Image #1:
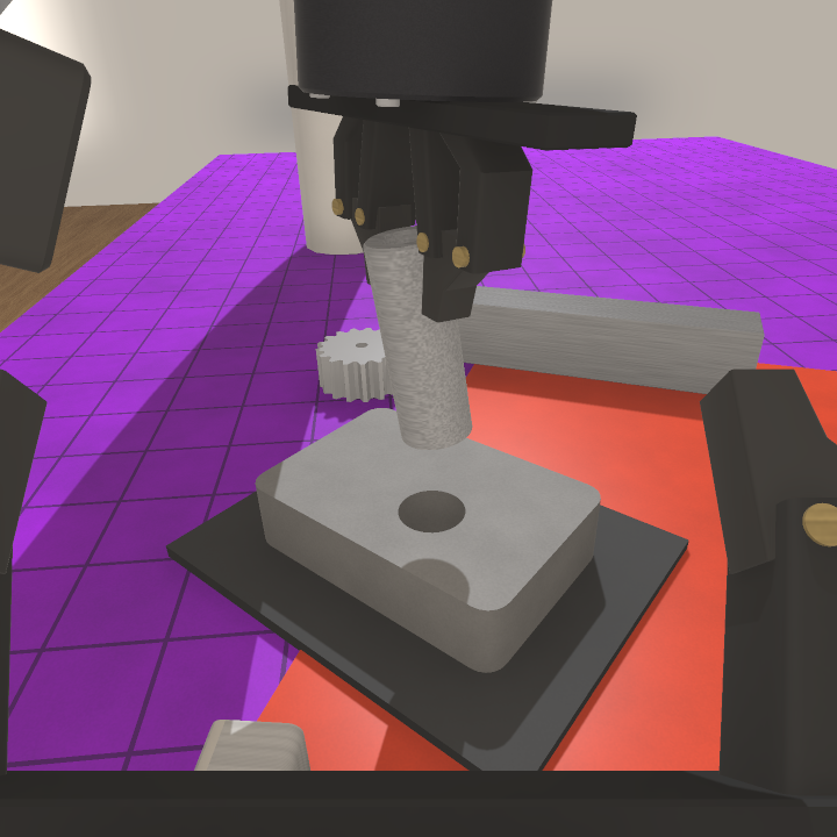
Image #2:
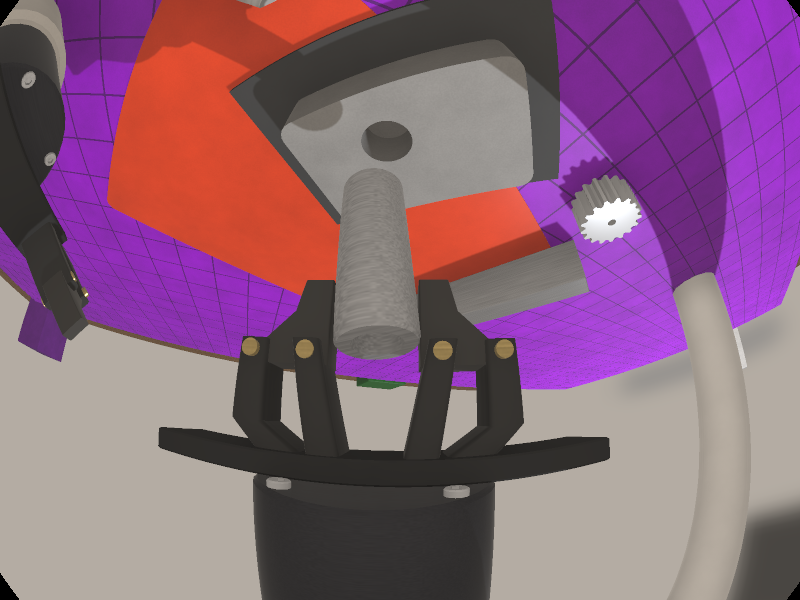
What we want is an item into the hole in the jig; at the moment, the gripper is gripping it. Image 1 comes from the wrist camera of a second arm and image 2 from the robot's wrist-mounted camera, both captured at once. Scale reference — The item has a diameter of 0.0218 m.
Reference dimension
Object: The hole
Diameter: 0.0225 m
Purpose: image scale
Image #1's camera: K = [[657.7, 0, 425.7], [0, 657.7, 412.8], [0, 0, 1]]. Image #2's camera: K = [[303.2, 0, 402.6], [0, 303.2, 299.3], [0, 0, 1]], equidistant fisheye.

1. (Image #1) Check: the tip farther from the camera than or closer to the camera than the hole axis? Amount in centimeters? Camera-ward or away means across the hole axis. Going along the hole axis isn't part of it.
closer, 0.31 cm

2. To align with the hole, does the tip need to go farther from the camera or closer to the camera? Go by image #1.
farther

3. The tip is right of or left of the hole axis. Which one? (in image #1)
right

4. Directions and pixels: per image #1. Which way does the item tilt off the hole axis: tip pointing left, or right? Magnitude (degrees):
right, 8°
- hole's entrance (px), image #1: (431, 510)
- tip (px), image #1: (436, 430)
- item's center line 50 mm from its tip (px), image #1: (409, 271)
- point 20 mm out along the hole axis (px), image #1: (430, 460)
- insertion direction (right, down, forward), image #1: [0.02, 0.87, 0.50]
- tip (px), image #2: (373, 192)
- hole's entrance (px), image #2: (386, 142)
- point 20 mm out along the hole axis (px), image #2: (384, 169)
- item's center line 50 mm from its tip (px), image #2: (376, 311)
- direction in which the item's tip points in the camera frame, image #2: [-0.08, -0.84, 0.53]
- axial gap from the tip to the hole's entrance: 3.32 cm
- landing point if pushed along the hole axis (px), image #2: (378, 142)
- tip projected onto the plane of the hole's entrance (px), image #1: (438, 516)
